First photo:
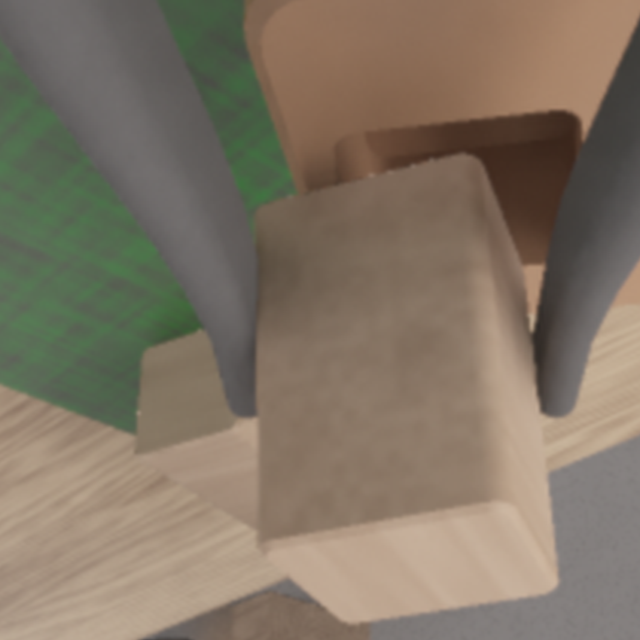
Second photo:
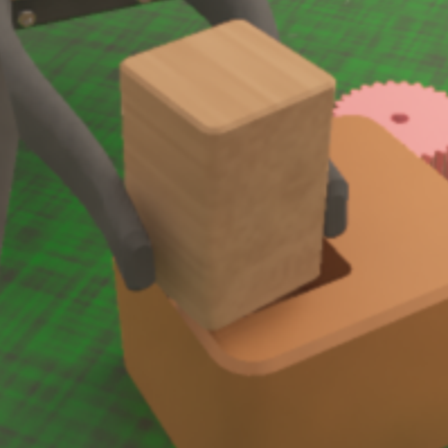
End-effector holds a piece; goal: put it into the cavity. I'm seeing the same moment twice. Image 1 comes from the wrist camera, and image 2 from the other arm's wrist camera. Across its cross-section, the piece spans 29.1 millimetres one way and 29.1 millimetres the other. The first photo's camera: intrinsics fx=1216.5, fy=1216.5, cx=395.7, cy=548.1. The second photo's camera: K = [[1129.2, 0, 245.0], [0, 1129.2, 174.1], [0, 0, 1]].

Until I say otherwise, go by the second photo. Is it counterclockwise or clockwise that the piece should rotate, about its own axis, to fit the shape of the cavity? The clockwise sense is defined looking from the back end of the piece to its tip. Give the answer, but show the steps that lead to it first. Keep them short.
Across its tip, its midline runs from [168, 293] to [275, 240]
Matched to the cavity, that would run from [162, 287] to [282, 246]
So it's rolled about 9° counterclockwise
=> clockwise
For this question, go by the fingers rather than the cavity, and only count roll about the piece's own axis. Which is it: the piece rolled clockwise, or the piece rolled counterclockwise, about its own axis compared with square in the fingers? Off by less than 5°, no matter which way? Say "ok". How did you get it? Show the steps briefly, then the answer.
Across its tip, its midline runs from [168, 293] to [275, 240]
Square in the fingers, that would run from [158, 280] to [286, 251]
So it's rolled about 18° counterclockwise
=> counterclockwise
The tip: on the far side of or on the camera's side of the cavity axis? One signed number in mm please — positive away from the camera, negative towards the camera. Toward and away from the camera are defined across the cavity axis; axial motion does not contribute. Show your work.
The second photo: tip at [223, 266], cavity at [258, 254]
The first photo: tip at [395, 242], cavity at [466, 202]
Let g be the gap along the axis, d the offset away from the second photo's camera, and s the offset to the right in the second photo
s ≈ -7.3 mm
In the second photo it looks -2.2 mm out along the axis: 0.76 g + 0.65 d + 0.01 s = -2.2
In the first photo it looks 4.5 mm out along the axis: 0.78 g - 0.57 d + 0.25 s = 4.5
Solving: g = 3.1 mm, d = -6.9 mm
=> -6.9
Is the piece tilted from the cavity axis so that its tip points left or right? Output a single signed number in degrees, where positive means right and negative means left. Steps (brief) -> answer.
Tip at [223, 266]
30 mm back along its center line: [225, 144]
If it were straight, that would be at [219, 145]
The difference has a component of 6.8 px right
At about 5.35 px/mm, that's 6.8 / 5.35 = 1.3 mm
Its back end leans asin(1.3 / 30) = 2° that way, so its tip points left
=> -2
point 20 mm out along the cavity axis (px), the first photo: [471, 335]
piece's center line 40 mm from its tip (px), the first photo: [413, 523]
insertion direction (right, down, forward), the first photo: [-0.01, -0.92, 0.38]
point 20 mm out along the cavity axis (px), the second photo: [257, 178]
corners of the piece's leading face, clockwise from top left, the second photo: [129, 257], [235, 207], [319, 275], [209, 333]
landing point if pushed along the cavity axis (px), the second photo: [224, 277]
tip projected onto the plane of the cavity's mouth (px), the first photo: [395, 223]
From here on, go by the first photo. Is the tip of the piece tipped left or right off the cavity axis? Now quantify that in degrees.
left, 2°
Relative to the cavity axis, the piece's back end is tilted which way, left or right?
right
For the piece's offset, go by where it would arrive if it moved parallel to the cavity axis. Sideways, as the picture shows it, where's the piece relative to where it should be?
Too far left
